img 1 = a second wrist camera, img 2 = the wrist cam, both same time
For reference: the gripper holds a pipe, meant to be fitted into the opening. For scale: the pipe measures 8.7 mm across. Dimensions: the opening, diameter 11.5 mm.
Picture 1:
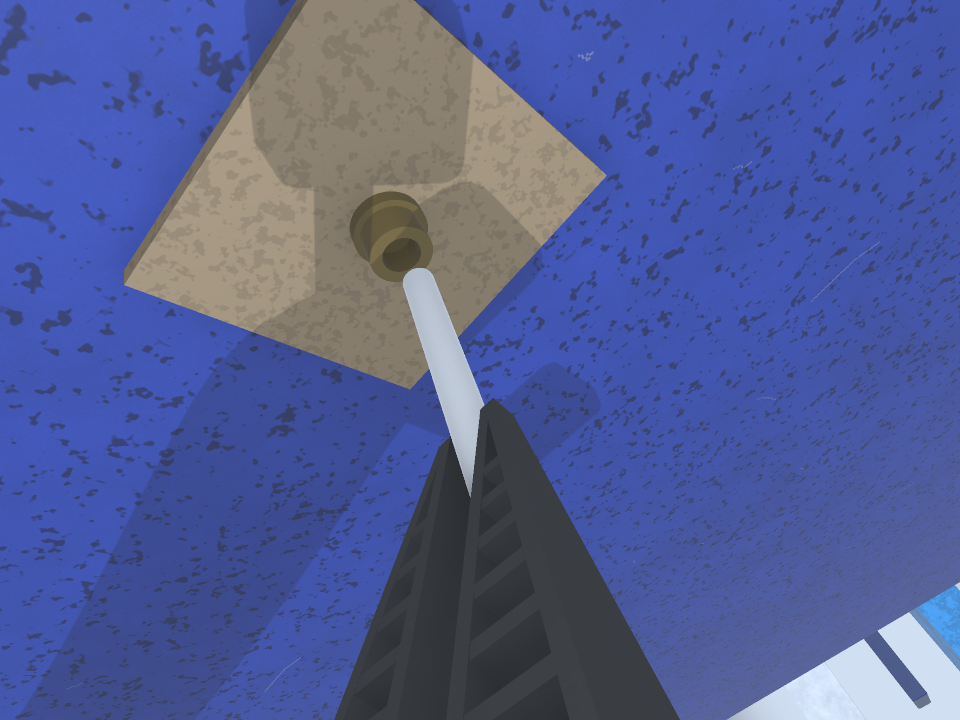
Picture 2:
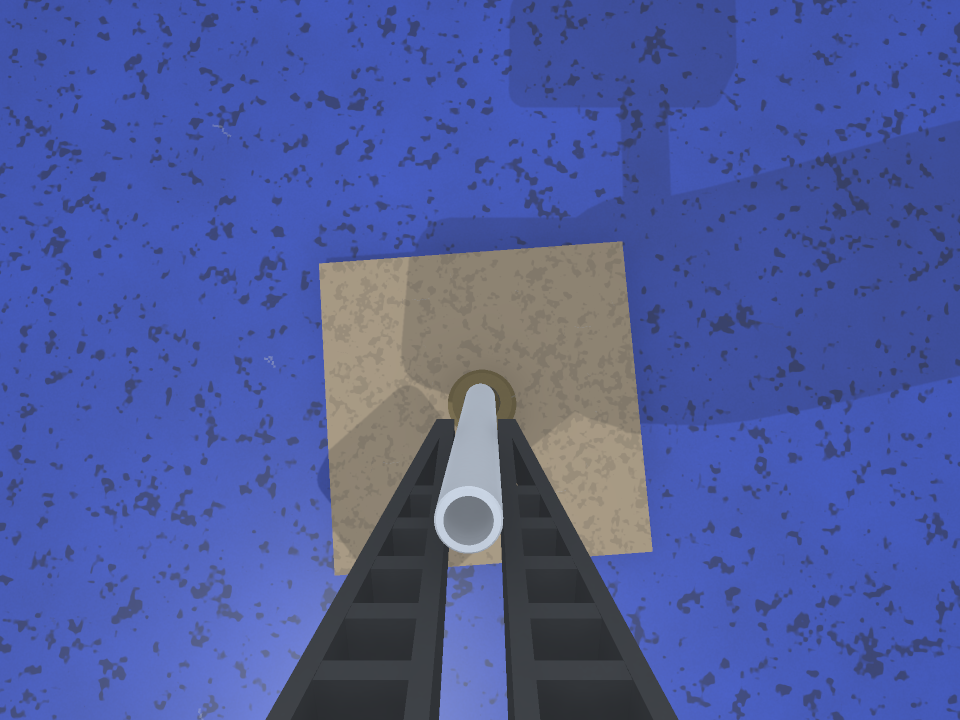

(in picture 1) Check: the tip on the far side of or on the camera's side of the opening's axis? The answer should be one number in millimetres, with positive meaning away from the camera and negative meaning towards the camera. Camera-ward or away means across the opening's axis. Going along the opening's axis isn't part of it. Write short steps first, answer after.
Tip at (418, 281), opening at (401, 255)
Gap along the axis ≈ 12.9 mm
Pushed straight in, it lands at (405, 255)
Its miss has a component of 1.4 px away from the camera
Scale that way ≈ 2.8 px/mm
Offset = 1.4 / 2.8 = 0.5 mm
Final answer: 0.5
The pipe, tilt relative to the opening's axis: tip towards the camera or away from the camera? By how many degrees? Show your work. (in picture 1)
Tip at (418, 281)
50 mm back along its center line: (459, 397)
If it were straight, that would be at (484, 413)
The difference has a component of 23.1 px towards the camera
At about 2.79 px/mm, that's 23.1 / 2.79 = 8.3 mm
Its tail end leans asin(8.3 / 50) = 10° that way, so its tip points away from the camera
Final answer: away, 10°
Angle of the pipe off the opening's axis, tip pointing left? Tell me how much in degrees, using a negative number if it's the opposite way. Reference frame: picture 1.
-4
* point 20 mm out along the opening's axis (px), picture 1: (423, 297)
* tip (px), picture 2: (480, 398)
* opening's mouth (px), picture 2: (482, 402)
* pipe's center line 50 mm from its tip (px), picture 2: (477, 429)
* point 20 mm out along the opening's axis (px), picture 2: (482, 400)
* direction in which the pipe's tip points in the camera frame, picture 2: [0.01, -0.08, 1.00]
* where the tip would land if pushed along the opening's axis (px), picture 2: (480, 400)
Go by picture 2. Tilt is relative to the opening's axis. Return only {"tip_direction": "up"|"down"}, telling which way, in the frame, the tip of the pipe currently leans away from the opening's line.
{"tip_direction": "up"}
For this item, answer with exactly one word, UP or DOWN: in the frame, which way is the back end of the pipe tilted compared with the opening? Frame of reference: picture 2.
DOWN
